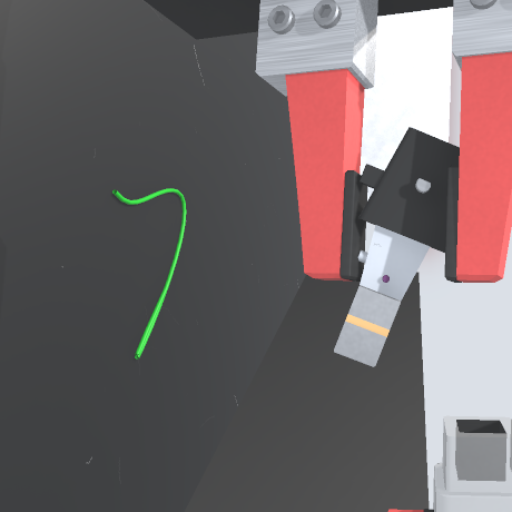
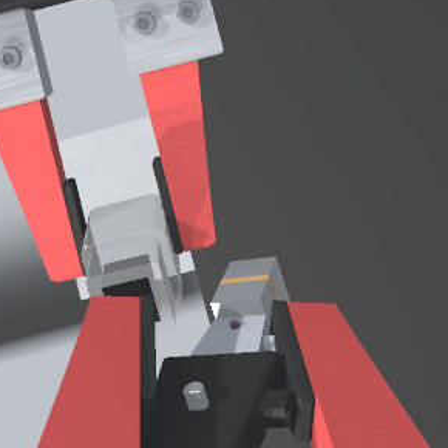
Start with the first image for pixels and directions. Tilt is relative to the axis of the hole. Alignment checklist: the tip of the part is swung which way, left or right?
left
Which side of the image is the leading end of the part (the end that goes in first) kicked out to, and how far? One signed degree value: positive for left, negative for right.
20.4°
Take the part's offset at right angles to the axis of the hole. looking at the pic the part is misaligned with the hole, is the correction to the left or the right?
to the right
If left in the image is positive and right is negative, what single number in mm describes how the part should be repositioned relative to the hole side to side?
-21 mm
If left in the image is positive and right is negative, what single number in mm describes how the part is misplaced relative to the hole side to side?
+21 mm
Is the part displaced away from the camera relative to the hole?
No
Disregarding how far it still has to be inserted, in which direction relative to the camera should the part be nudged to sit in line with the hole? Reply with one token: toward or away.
away
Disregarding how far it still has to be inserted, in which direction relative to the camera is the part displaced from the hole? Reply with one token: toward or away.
toward
